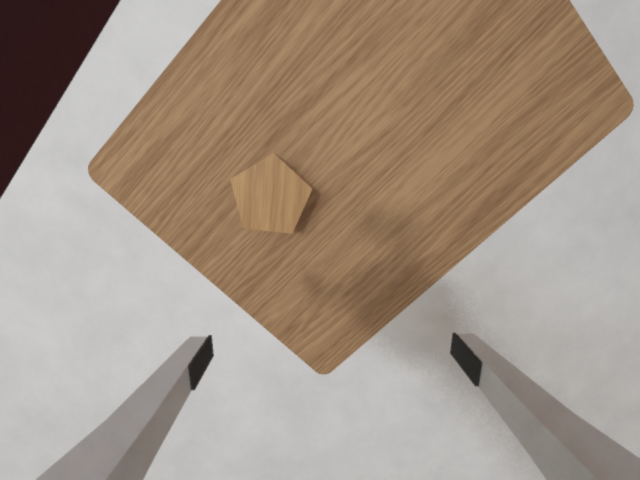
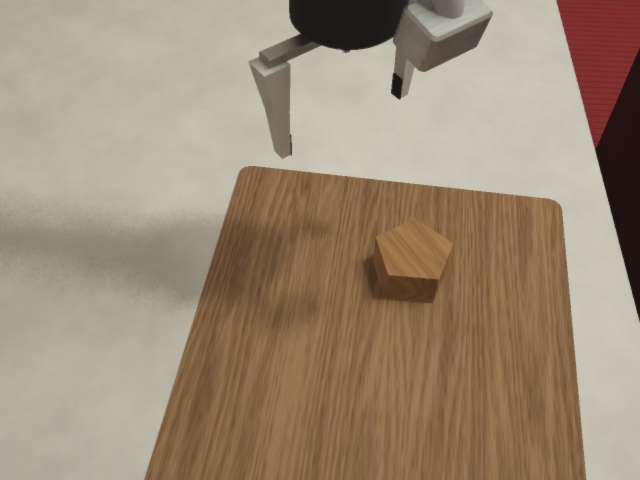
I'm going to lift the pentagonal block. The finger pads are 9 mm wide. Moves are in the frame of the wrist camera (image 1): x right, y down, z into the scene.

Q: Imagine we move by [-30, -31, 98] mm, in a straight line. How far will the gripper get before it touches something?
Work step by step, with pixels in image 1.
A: Path of the gripper's tip: [333, 344] to [284, 248]
Height above the table: 147 mm to 44 mm
Nothing is in the way.
Answer: All the way

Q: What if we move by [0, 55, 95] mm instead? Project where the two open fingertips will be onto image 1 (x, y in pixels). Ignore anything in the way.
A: [265, 372] and [386, 370]

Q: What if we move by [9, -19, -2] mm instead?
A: [238, 291] and [480, 290]

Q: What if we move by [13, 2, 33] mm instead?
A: [268, 322] and [445, 320]

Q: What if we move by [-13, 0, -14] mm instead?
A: [152, 363] and [430, 360]
